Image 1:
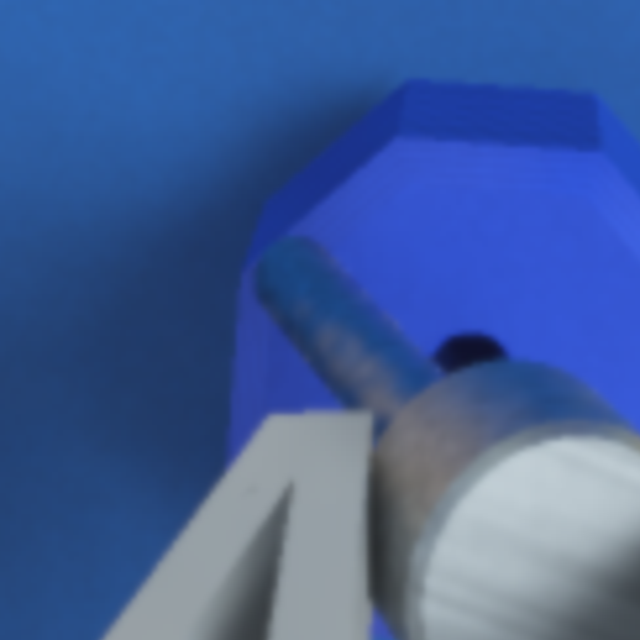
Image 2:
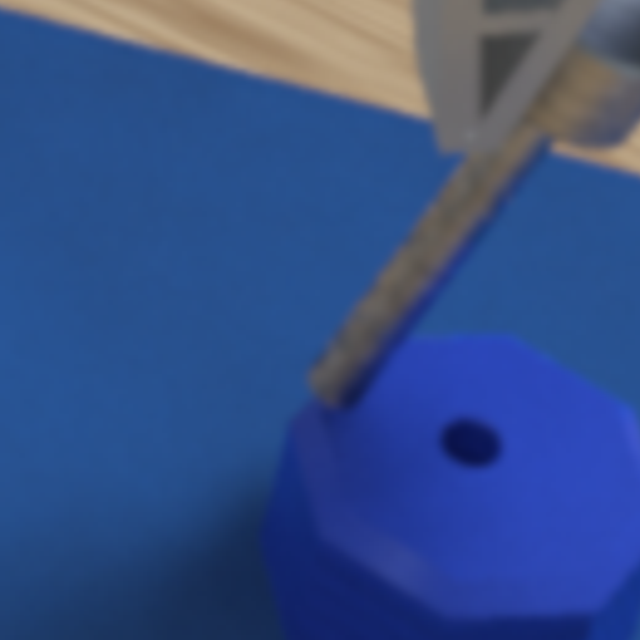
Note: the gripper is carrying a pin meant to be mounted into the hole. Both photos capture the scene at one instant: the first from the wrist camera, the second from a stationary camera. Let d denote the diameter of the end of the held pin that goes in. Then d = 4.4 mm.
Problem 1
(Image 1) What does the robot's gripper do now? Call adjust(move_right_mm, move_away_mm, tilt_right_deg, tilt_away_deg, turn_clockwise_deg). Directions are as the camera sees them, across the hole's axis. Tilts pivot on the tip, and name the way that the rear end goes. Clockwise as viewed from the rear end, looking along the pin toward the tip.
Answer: adjust(10.0, 4.0, -19, 3, 0)
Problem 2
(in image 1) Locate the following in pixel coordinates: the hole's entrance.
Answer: (470, 378)
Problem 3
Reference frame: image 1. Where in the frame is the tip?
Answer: (294, 277)
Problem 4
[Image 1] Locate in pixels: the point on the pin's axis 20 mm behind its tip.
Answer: (404, 404)
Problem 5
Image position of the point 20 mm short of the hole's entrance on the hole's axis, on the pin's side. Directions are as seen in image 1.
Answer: (460, 529)
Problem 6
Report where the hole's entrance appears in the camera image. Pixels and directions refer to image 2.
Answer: (471, 441)
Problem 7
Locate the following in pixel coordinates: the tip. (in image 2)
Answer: (333, 387)
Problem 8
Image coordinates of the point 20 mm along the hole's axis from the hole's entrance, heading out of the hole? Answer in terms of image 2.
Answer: (524, 261)
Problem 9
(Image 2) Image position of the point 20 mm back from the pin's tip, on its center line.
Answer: (465, 209)
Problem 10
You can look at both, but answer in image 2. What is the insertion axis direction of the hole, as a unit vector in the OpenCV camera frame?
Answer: [-0.07, 0.74, 0.66]
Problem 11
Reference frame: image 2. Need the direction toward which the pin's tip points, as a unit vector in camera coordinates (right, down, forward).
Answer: [-0.40, 0.72, 0.57]
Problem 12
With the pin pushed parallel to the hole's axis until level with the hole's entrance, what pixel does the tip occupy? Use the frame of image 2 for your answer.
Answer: (331, 395)
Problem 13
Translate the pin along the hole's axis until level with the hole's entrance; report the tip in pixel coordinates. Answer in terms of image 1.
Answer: (295, 272)
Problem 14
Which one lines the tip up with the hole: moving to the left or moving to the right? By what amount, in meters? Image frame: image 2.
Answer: 0.0108 m right
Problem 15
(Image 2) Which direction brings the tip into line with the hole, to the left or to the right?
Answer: right
